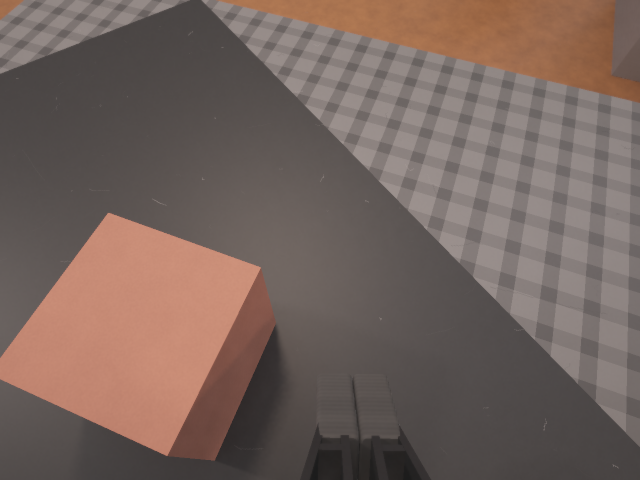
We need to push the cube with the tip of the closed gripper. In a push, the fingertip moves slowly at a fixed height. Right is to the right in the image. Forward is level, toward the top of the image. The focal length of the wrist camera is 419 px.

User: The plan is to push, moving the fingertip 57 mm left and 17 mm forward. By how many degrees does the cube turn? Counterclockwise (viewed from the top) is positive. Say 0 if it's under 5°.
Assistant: 0

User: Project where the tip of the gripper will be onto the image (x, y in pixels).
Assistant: [169, 337]
